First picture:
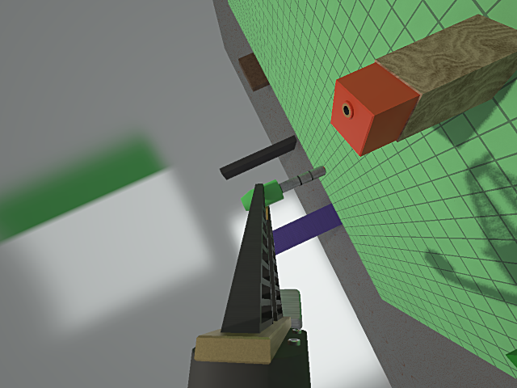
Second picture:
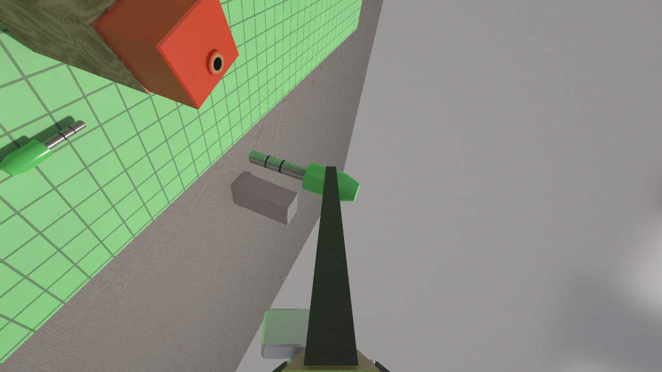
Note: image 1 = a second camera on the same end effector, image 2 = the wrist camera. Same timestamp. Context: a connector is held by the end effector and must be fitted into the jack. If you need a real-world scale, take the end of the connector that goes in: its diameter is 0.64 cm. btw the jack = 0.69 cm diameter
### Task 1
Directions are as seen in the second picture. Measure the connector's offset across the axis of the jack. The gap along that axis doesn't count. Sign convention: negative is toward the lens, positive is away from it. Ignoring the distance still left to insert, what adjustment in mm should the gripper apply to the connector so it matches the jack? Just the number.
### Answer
16

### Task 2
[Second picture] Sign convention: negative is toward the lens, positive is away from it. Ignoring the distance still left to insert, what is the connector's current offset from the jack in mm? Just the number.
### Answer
-16

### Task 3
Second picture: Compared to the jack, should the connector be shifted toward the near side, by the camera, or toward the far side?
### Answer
Toward the far side, 16 mm.

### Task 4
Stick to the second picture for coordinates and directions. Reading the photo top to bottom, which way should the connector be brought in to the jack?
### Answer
Toward the top

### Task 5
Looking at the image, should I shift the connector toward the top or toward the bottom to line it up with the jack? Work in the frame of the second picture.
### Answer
Shift it toward the top of the image.

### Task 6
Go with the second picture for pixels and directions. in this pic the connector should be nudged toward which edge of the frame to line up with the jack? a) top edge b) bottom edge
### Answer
a

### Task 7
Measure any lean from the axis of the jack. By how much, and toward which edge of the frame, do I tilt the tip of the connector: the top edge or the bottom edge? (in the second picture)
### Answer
2° toward the top edge

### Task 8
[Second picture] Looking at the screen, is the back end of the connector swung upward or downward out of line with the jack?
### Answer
upward

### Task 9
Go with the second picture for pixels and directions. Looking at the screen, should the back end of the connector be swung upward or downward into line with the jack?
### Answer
downward
